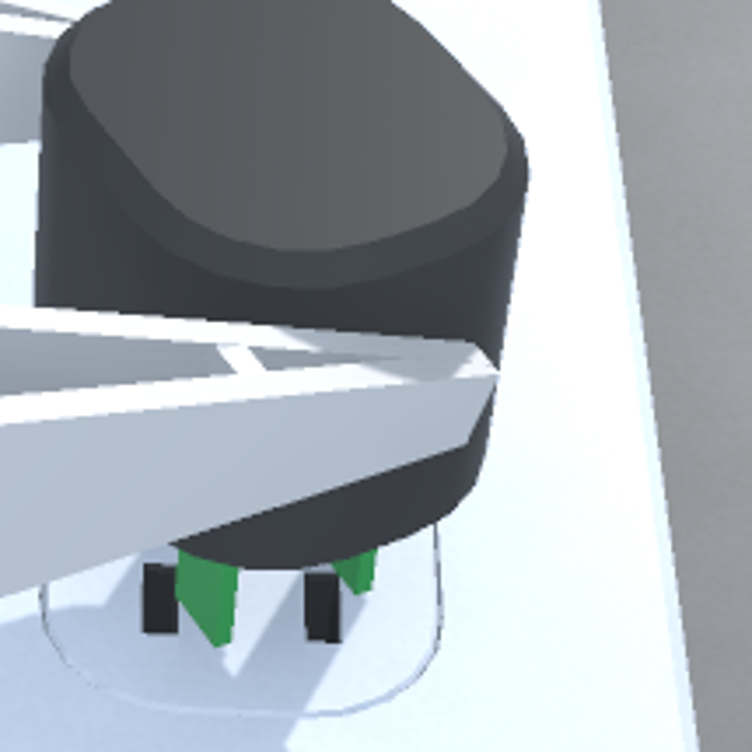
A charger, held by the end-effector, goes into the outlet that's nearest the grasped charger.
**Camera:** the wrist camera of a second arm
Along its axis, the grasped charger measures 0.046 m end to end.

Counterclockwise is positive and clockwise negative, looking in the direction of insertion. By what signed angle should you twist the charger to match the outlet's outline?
-29.9°
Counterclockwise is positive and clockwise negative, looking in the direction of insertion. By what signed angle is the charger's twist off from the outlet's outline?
+29.9°
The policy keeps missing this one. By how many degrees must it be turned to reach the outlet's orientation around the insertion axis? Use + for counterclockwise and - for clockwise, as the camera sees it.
-29.9°
